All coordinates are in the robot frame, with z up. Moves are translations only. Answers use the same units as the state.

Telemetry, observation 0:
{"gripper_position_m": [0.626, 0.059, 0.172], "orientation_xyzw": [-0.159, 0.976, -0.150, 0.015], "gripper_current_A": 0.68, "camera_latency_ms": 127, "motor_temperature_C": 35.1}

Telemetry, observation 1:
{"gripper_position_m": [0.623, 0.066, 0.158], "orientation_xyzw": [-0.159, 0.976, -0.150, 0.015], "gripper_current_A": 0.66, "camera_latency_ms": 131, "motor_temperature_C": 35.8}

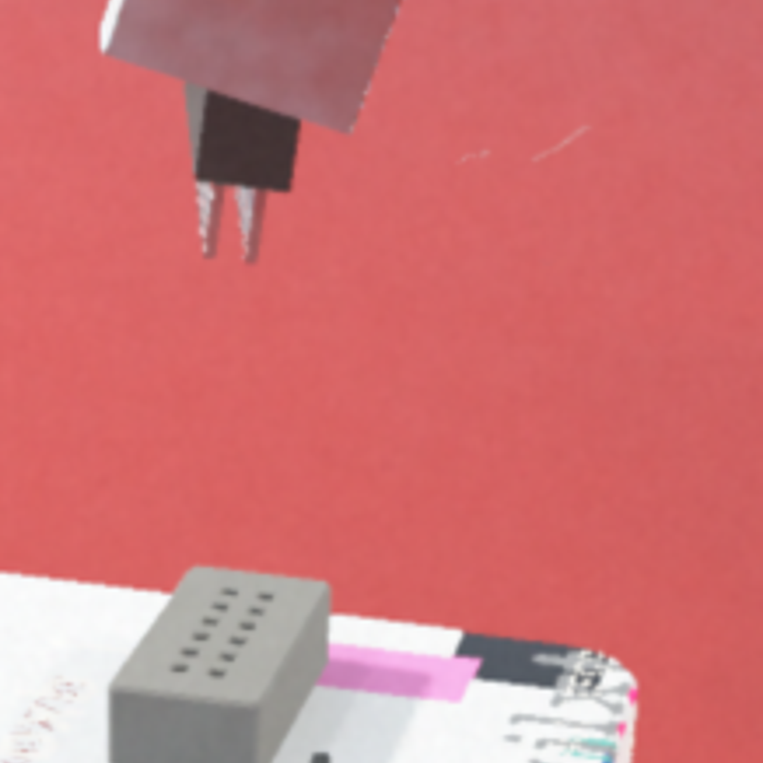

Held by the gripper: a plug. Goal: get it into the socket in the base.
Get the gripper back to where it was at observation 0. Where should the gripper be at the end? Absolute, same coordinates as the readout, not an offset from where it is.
[0.626, 0.059, 0.172]
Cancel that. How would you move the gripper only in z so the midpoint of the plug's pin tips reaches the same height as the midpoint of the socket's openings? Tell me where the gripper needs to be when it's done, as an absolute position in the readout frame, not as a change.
[0.623, 0.066, 0.118]
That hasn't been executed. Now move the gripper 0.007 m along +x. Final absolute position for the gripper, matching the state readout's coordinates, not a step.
[0.630, 0.066, 0.158]
